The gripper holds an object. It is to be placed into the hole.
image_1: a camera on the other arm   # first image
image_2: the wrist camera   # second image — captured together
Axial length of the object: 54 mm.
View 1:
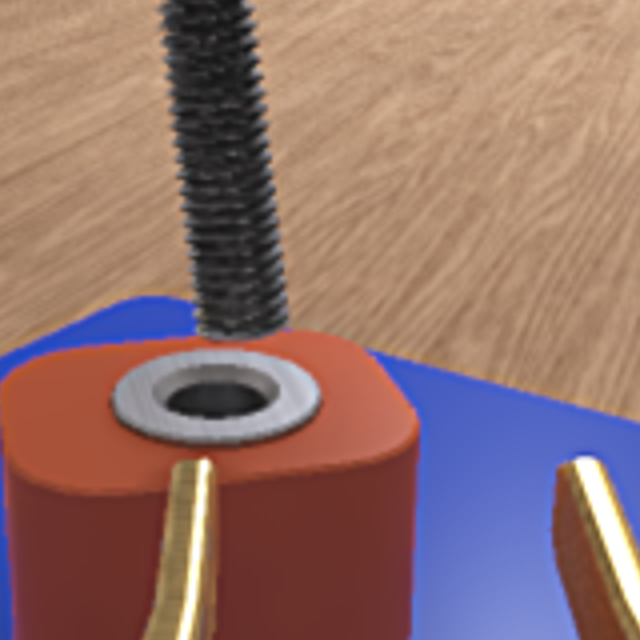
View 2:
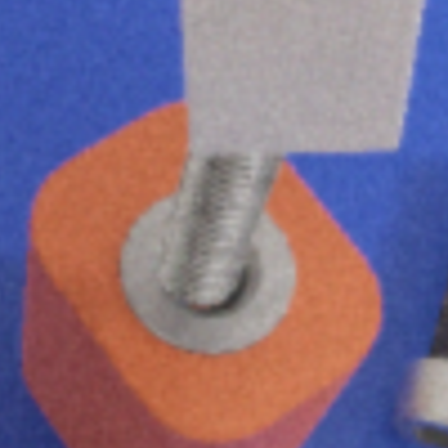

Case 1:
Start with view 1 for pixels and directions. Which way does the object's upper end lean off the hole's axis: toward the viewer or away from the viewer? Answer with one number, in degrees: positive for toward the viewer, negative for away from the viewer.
-5
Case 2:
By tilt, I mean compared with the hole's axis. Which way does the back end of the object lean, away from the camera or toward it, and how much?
Away from the camera, 5 degrees.
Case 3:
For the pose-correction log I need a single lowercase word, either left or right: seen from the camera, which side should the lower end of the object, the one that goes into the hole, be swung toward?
left
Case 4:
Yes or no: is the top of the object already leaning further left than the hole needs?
yes
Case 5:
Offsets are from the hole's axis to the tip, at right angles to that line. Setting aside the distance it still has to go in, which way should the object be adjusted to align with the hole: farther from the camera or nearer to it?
Farther
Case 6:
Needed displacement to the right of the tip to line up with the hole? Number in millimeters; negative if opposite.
-2.8
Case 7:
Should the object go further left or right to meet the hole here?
left
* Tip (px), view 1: [243, 327]
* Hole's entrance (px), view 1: [216, 390]
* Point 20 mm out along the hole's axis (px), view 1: [214, 210]
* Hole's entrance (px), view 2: [208, 267]
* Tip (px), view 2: [196, 271]
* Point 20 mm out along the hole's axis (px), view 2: [232, 201]
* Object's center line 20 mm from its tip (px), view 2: [226, 181]
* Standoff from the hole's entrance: 8.9 mm
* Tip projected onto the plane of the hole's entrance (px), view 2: [187, 298]
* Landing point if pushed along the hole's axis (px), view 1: [243, 407]
